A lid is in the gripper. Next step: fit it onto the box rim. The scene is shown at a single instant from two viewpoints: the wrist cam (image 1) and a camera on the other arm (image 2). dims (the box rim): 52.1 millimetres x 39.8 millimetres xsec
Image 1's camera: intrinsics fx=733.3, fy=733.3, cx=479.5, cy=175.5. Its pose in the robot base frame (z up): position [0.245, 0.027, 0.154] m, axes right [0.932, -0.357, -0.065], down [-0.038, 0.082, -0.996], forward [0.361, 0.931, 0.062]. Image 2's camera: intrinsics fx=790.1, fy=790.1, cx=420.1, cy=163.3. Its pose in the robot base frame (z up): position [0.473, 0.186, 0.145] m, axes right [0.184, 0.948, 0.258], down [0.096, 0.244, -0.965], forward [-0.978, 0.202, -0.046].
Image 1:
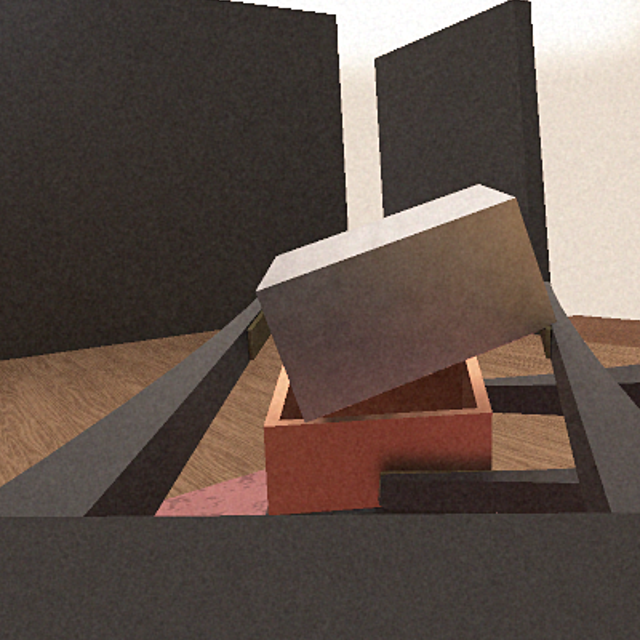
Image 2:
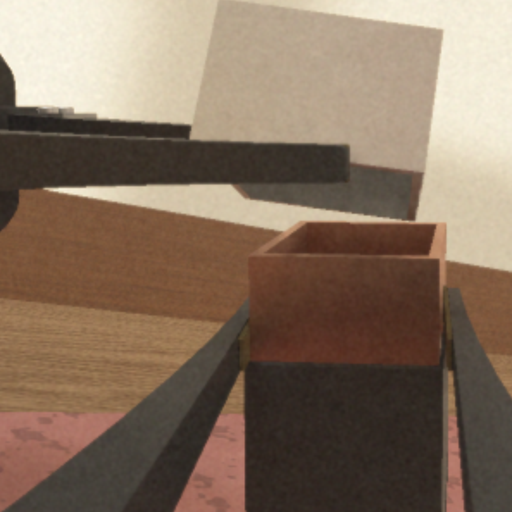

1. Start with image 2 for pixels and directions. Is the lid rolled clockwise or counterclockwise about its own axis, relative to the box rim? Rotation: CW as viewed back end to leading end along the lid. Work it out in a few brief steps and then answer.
Across its leading end, its midline runs from [220, 174] to [419, 201]
Matched to the box rim, that would run from [222, 176] to [419, 200]
So it's rolled about 4° counterclockwise
=> Counterclockwise
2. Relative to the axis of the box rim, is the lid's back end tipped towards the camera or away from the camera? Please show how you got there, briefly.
If it were straight, the lid would be seen about 84° from end-on
It's seen about 101° from end-on
Its back end leans 101 - 84 = 17° away from the camera, so its leading end points towards the camera
=> Away
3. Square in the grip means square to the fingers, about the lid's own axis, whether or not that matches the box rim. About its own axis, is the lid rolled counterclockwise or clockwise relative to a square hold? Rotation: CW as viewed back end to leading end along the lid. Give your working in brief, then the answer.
Across its leading end, its midline runs from [220, 174] to [419, 201]
Square in the fingers, that would run from [225, 178] to [418, 198]
So it's rolled about 10° counterclockwise
=> Counterclockwise
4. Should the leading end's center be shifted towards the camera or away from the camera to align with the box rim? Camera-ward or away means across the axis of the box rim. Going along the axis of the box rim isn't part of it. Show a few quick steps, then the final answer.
Image 2: leading end at [320, 188], box rim at [360, 236]
Image 1: leading end at [424, 343], box rim at [380, 380]
Let g be the gap along the axis, d the offset away from image 2's camera, and s the offset to the right in image 2
s ≈ -9.3 mm
In image 2 it looks 10.9 mm out along the axis: 0.99 g + 0.16 d = 10.9
In image 1 it looks 10.8 mm across the axis (right is positive): -0.99 d - 0.14 s = 10.8
Solving: g = 12.6 mm, d = -9.6 mm
=> Away
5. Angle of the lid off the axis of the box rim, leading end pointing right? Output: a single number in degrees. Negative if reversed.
-9
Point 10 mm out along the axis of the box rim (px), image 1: [379, 343]
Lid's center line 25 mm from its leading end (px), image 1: [390, 248]
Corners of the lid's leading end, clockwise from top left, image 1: [314, 359], [512, 284], [557, 324], [305, 423]
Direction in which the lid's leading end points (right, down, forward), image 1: [0.32, 0.94, 0.11]
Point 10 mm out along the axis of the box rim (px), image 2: [360, 195]
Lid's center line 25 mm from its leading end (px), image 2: [337, 83]
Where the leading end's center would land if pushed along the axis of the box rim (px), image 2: [320, 244]
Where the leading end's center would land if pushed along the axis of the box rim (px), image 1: [424, 391]
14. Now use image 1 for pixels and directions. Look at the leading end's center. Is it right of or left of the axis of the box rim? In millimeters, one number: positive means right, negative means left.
+11.0
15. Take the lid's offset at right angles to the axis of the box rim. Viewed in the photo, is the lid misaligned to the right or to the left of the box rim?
Right
